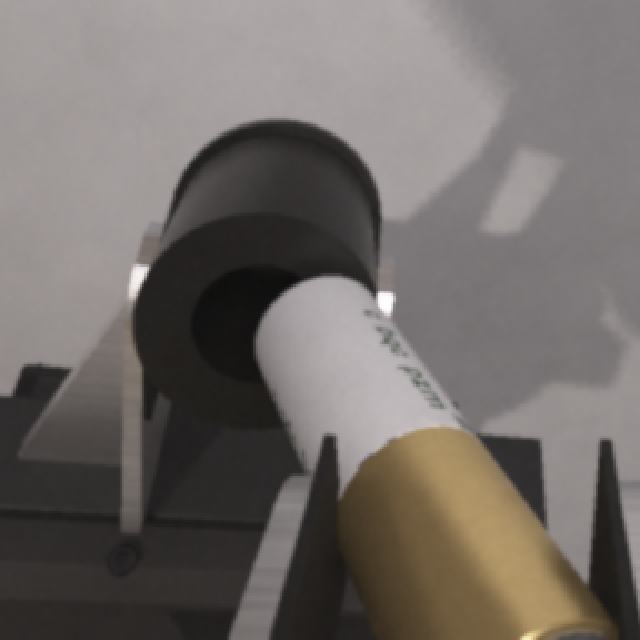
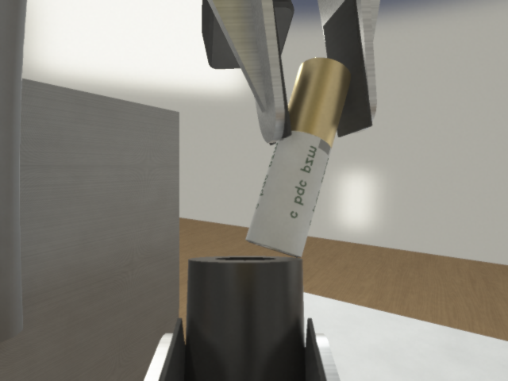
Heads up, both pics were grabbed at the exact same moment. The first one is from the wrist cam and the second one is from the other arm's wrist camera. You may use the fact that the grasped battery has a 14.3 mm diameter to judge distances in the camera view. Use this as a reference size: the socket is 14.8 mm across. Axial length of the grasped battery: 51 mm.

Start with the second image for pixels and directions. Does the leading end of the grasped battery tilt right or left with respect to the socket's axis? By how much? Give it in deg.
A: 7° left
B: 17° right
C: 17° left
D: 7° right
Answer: C
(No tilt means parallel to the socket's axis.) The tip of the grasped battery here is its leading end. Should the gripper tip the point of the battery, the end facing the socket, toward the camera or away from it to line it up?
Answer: Away from it
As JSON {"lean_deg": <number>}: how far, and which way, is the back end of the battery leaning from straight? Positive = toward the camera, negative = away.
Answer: {"lean_deg": -2}
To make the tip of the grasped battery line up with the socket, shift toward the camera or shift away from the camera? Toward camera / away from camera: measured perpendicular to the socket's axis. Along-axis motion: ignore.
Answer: toward
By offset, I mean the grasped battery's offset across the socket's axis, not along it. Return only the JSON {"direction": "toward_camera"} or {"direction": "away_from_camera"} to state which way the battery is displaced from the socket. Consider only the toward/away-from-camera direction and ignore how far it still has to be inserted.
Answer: {"direction": "away_from_camera"}
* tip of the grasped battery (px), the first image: [319, 333]
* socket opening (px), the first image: [259, 325]
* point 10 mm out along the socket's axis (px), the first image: [250, 373]
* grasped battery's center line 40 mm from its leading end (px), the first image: [473, 601]
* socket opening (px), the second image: [245, 258]
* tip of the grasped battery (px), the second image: [272, 249]
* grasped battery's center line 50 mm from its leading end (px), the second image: [325, 73]
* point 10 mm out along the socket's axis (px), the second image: [245, 217]
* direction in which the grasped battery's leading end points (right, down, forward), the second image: [-0.30, 0.94, -0.18]
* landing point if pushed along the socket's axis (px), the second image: [272, 258]
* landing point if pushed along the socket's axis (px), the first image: [319, 324]
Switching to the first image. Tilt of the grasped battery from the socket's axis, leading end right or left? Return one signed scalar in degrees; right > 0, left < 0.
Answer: -18
